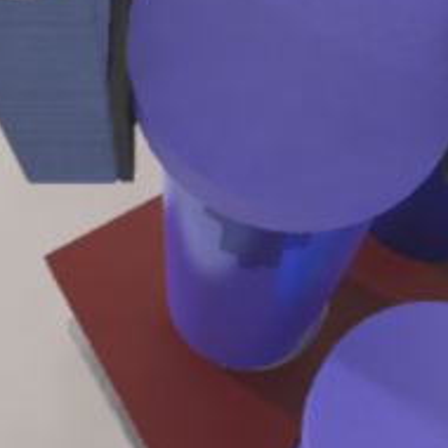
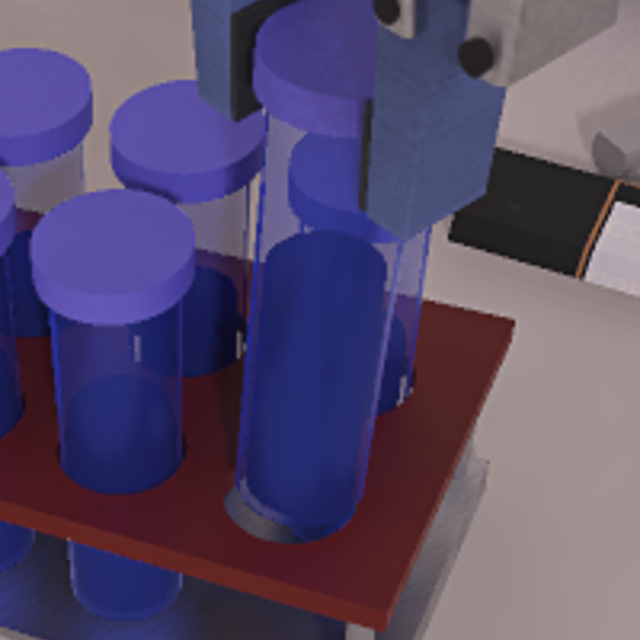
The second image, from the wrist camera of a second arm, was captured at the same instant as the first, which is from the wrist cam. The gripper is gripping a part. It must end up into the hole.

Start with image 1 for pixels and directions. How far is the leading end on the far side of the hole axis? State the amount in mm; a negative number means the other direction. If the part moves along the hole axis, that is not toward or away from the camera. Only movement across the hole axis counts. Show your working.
Image 1: leading end at (243, 293), hole at (248, 290)
Image 2: leading end at (298, 485), hole at (290, 493)
Let g be the gap along the axis, d the offset away from image 1's camera, and s the offset to the right in image 1
s ≈ -0.7 mm
In image 1 it looks -0.6 mm out along the axis: 0.28 g + 0.96 d + 0.01 s = -0.6
In image 2 it looks 1.5 mm out along the axis: 0.69 g - 0.39 d + 0.62 s = 1.5
Solving: g = 2.1 mm, d = -1.2 mm
So: -1.2
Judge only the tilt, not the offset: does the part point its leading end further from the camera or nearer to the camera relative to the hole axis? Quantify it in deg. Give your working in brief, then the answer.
Leading end at (243, 293)
50 mm back along its center line: (267, 189)
If it were straight, that would be at (265, 166)
The difference has a component of 21.9 px nearer to the camera
At about 8.51 px/mm, that's 21.9 / 8.51 = 2.6 mm
Its tail end leans asin(2.6 / 50) = 3° that way, so its leading end points further from the camera
So: 3 degrees further
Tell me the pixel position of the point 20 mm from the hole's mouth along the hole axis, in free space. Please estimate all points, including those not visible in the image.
(256, 249)
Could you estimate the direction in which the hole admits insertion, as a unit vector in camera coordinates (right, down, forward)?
[0.00, 0.42, 0.91]
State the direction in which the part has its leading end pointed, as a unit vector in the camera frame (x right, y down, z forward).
[-0.01, 0.37, 0.93]
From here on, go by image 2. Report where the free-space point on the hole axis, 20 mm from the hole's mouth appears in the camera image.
(295, 413)
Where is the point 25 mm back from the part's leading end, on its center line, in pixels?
(311, 379)
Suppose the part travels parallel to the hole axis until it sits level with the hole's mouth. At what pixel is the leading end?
(298, 493)
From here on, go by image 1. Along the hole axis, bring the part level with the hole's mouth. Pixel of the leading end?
(242, 297)
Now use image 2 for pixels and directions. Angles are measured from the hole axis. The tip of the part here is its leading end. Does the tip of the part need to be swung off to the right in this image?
Yes.
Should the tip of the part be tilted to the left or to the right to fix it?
The tip should be tilted to the right.
